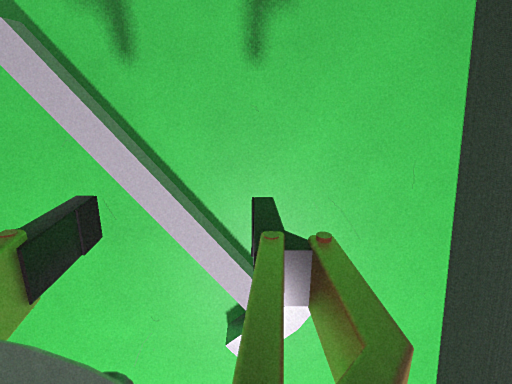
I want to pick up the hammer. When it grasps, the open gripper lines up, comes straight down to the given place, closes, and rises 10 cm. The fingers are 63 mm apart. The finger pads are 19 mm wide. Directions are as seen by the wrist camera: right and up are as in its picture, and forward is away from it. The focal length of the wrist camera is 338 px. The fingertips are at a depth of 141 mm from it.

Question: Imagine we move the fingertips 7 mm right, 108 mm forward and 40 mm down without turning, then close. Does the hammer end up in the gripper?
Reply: Yes.

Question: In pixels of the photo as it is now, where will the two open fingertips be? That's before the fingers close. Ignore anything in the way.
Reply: (177, 259) and (263, 260)
